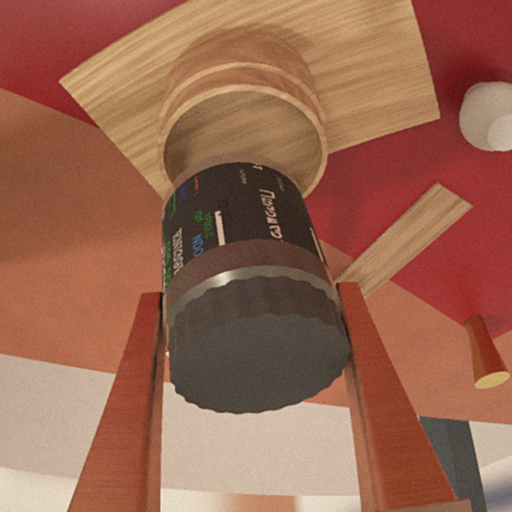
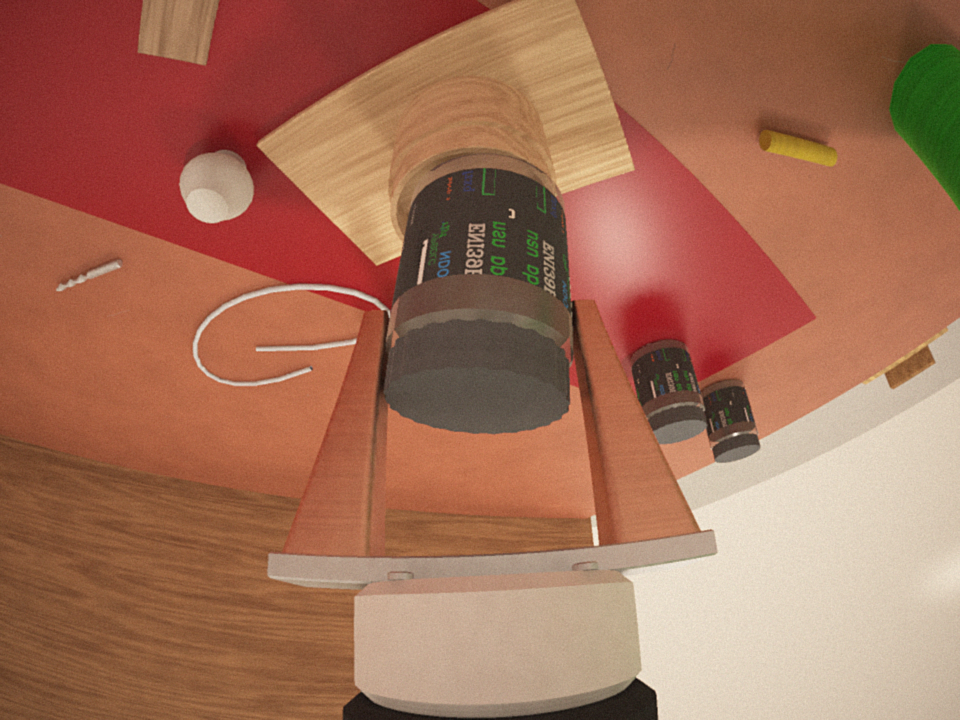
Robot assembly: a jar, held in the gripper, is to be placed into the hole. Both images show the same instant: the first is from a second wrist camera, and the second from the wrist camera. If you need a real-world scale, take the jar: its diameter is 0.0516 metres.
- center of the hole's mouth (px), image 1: (243, 160)
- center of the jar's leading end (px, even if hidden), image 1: (232, 209)
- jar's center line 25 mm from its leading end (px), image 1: (240, 254)
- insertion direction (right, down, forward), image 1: [-0.04, -0.86, 0.51]
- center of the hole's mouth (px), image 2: (473, 215)
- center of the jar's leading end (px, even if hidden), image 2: (488, 207)
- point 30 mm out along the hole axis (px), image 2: (476, 274)
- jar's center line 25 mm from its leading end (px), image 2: (484, 265)
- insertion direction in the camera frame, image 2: [-0.04, -0.86, 0.51]
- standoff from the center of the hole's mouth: 11.9 mm
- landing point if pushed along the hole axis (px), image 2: (486, 186)
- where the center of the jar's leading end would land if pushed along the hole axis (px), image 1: (231, 188)
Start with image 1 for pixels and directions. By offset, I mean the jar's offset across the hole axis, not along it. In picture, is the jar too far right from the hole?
No
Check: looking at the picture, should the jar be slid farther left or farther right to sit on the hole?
Farther right
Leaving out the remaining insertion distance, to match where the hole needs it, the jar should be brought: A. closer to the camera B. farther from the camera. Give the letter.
A
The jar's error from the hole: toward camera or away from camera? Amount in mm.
Away from camera, 13.8 mm.
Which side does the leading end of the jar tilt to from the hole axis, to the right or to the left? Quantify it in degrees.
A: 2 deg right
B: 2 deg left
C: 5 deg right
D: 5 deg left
D
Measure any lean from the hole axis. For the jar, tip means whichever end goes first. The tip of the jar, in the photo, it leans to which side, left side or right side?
left
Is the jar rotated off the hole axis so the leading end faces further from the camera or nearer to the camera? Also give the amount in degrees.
5 deg further
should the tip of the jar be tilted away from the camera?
no
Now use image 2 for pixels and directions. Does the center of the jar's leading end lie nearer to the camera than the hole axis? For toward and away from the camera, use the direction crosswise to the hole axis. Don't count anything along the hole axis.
yes
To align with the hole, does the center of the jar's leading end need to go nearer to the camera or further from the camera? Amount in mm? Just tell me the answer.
13.6 mm further
